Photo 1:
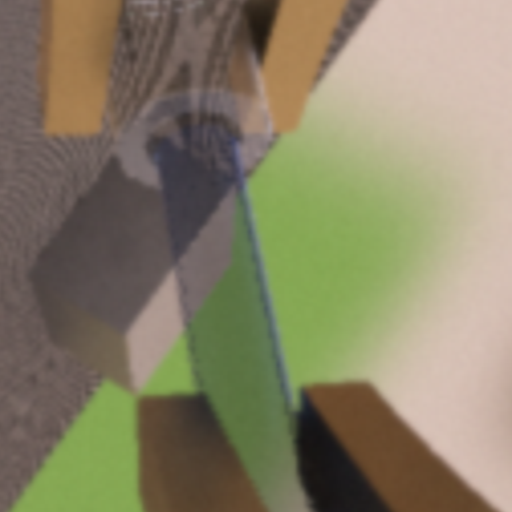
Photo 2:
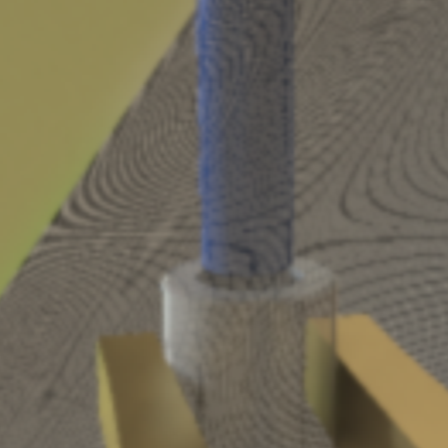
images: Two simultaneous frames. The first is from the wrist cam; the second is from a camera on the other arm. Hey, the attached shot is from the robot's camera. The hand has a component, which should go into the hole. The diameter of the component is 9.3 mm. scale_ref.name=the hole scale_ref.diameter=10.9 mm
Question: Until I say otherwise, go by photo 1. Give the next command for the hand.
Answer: It's lined up and straight, so slide it straight in.
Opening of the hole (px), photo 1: (193, 143)
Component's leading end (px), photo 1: (196, 152)
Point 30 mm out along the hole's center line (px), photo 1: (238, 373)
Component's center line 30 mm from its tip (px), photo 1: (241, 384)
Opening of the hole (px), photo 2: (248, 275)
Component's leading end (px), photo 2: (247, 263)
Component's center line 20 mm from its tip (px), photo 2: (245, 69)
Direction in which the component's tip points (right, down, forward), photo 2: [0.06, 0.96, 0.26]
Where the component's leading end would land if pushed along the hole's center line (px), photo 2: (248, 275)
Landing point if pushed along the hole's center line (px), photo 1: (194, 142)
